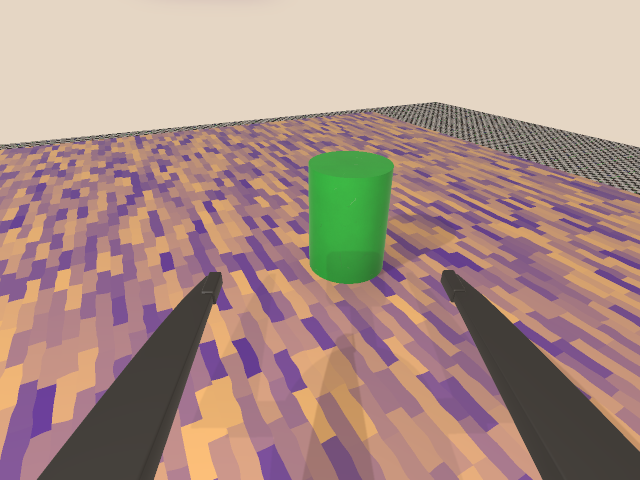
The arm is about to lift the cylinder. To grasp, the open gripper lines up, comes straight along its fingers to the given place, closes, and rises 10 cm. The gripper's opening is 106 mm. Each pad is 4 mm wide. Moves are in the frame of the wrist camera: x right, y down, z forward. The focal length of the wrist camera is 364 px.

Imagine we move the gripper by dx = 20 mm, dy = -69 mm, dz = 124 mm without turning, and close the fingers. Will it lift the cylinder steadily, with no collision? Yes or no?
Yes
